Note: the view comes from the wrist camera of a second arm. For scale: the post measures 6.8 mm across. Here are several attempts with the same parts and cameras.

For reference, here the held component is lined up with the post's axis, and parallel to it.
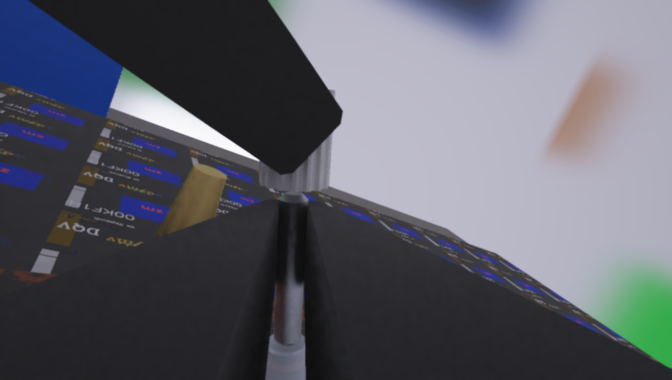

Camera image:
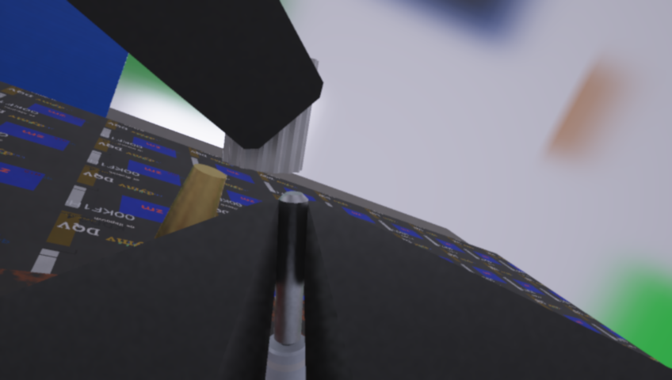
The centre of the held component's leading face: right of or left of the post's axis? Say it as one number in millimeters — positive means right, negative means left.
-6.9
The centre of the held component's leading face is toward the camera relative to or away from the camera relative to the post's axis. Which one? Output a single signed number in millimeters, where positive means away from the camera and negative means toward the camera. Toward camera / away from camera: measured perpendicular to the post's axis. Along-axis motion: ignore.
-10.1
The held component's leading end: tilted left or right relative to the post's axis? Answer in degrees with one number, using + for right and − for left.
-6
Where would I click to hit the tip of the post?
[293, 193]
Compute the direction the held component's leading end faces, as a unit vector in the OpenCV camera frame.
[-0.17, 0.96, 0.21]

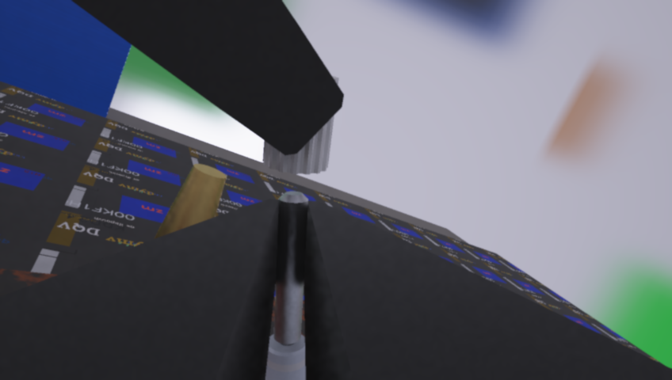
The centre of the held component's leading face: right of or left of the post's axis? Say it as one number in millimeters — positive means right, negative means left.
0.0
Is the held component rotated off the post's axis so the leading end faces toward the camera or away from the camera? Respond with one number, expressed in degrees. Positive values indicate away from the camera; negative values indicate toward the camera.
7
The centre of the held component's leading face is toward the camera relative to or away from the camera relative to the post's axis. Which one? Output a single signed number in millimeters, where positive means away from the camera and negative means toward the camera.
7.2
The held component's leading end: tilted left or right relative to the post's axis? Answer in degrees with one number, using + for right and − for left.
-3
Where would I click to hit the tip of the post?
[293, 193]
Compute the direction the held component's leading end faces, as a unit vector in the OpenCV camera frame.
[-0.12, 0.94, 0.33]

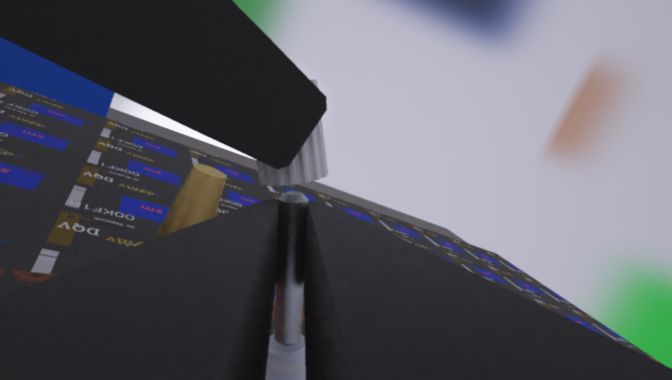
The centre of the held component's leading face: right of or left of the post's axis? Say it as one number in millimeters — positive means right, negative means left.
-0.1
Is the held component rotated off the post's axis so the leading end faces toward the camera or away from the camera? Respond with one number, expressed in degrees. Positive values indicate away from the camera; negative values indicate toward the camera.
-2
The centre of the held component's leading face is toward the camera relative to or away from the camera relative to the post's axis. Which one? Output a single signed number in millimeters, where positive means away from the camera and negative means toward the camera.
1.7
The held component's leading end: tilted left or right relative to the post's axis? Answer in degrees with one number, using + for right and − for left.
10
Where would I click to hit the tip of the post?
[293, 193]
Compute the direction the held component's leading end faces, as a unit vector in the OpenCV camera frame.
[0.11, 0.97, 0.20]

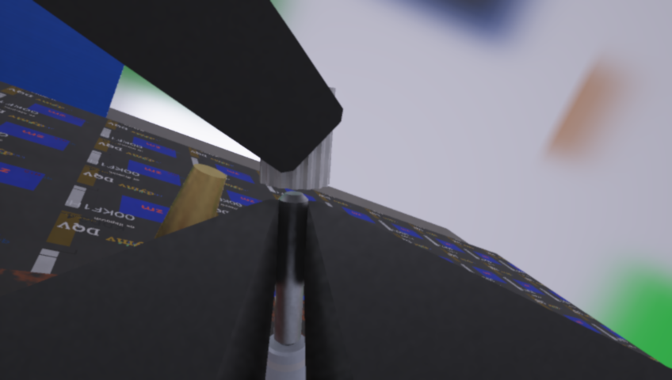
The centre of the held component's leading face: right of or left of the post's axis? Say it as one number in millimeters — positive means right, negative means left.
0.1
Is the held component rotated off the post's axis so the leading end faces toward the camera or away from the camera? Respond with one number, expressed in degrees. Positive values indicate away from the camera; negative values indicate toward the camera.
0
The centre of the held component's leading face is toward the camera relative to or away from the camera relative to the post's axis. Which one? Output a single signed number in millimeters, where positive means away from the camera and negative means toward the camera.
0.0
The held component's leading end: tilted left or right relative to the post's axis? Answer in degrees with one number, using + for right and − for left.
0
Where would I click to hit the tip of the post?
[293, 193]
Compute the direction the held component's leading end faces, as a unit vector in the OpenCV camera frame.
[-0.07, 0.98, 0.21]

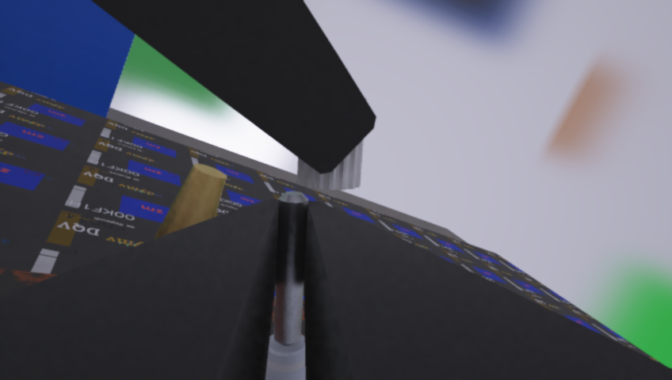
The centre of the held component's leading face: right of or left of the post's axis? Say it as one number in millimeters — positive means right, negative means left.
8.2
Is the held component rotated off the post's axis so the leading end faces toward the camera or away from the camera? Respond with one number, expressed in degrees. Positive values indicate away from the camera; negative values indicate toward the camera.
-2
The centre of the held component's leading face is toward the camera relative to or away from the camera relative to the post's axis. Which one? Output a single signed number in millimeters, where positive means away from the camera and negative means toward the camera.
8.5
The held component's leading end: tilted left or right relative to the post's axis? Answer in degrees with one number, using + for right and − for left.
0
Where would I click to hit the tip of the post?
[293, 193]
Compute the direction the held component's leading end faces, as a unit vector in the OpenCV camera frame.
[-0.06, 0.98, 0.19]

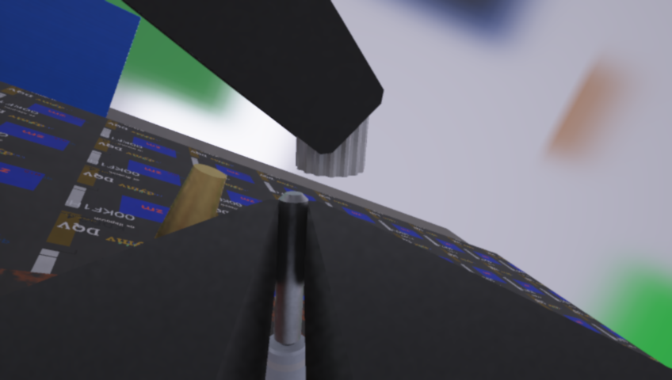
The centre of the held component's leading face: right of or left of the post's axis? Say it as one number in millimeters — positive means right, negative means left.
8.0
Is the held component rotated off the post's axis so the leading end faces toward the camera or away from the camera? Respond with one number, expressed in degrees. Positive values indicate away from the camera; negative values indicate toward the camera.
7
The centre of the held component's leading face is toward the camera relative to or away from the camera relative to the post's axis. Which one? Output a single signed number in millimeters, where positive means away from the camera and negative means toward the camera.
1.3
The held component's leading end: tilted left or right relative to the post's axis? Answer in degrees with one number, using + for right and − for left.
1
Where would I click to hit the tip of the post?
[293, 193]
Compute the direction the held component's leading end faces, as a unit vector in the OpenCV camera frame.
[-0.06, 0.94, 0.33]

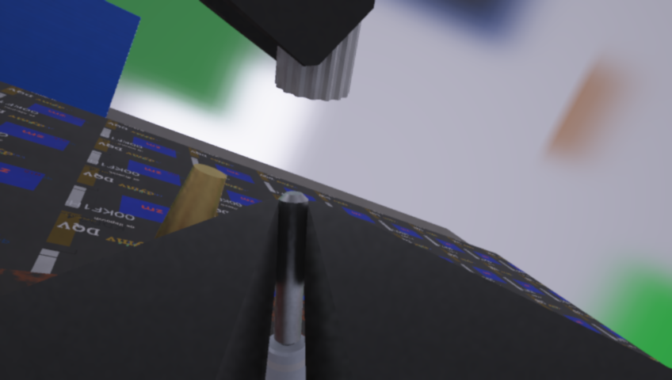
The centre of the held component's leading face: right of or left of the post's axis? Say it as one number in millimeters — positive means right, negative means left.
2.9
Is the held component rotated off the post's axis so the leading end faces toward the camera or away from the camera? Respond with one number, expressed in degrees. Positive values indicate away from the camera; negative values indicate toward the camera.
18
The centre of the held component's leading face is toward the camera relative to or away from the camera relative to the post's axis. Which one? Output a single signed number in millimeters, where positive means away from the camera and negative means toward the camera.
-2.2
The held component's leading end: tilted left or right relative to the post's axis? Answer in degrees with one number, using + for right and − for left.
-4
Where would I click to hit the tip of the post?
[293, 193]
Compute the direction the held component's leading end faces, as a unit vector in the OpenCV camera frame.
[-0.15, 0.86, 0.49]
